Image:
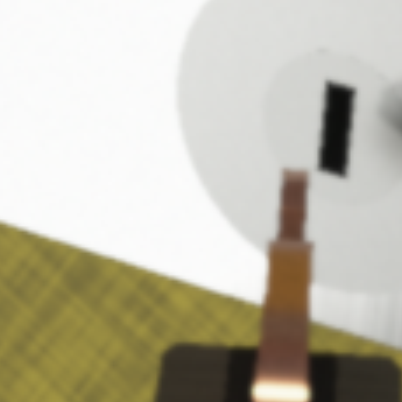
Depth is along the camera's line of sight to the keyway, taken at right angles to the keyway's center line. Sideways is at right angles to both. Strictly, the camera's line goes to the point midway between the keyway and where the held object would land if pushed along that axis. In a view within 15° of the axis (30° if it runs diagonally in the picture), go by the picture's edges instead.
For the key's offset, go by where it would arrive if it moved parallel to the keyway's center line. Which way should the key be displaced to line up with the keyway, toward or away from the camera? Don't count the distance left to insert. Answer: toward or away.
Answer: toward

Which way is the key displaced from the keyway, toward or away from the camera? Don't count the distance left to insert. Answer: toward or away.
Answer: away

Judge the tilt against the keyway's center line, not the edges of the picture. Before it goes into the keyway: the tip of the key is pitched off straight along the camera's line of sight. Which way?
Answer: Away from the lens

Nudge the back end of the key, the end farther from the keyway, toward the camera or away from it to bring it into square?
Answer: Away from it

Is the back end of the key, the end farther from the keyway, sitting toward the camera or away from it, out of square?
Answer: Toward the camera

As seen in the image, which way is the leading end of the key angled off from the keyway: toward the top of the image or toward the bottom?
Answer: top

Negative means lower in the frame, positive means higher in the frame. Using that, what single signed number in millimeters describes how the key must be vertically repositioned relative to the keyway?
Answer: +0.9 mm
